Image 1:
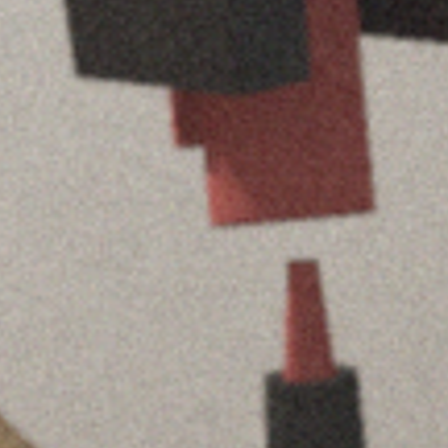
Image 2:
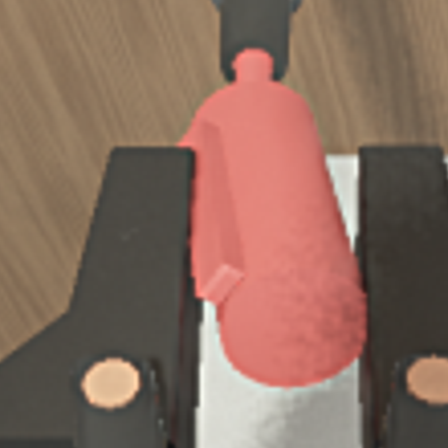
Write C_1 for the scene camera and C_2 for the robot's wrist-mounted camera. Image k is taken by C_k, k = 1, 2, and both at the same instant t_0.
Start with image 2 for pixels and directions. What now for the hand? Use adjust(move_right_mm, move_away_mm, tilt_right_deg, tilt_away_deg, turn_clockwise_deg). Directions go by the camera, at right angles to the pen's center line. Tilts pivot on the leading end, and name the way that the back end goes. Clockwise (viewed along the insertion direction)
adjust(-0.1, 0.9, -8, 11, 0)
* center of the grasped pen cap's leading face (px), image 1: [293, 220]
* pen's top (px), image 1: [302, 261]
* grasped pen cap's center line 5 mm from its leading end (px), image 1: [287, 161]
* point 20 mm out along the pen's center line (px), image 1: [284, 27]
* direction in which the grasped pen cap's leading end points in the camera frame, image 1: [0.10, 1.00, -0.02]
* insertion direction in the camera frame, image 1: [0.06, 0.98, 0.21]
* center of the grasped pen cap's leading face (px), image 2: [252, 134]
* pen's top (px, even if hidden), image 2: [251, 119]
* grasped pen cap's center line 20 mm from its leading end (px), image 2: [276, 239]
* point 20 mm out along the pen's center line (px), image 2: [247, 249]
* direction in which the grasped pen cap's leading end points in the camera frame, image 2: [-0.21, -0.61, 0.77]
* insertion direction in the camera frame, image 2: [-0.06, -0.75, 0.66]
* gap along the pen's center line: 3.4 mm
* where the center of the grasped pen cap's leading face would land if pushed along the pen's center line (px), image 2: [253, 114]
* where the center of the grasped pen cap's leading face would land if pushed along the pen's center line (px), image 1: [296, 260]
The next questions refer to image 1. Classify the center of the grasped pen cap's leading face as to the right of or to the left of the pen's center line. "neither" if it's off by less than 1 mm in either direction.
neither
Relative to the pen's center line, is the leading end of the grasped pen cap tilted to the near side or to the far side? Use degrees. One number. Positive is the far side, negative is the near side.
-13
